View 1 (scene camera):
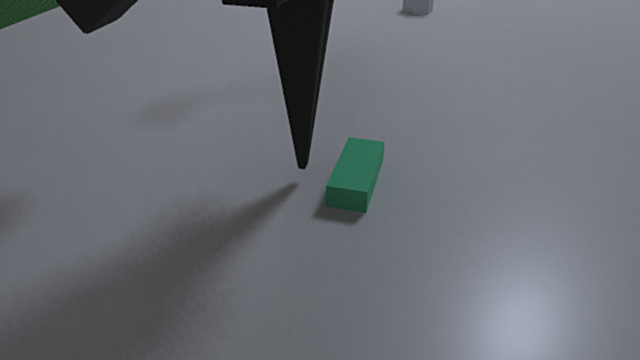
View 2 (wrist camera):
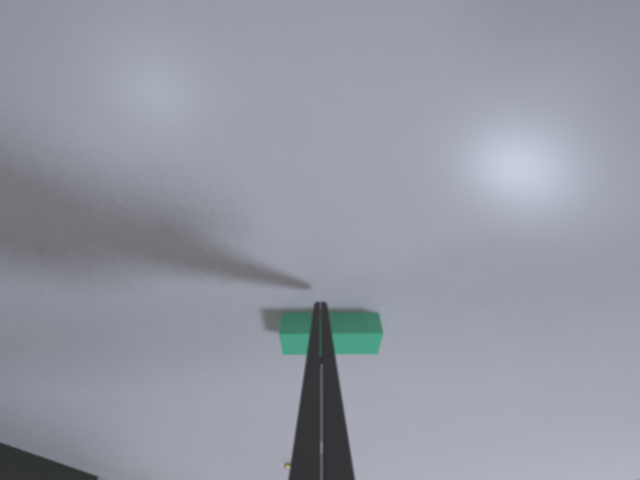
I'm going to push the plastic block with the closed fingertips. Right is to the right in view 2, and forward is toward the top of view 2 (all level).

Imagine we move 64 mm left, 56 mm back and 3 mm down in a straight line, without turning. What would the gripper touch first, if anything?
The plastic block
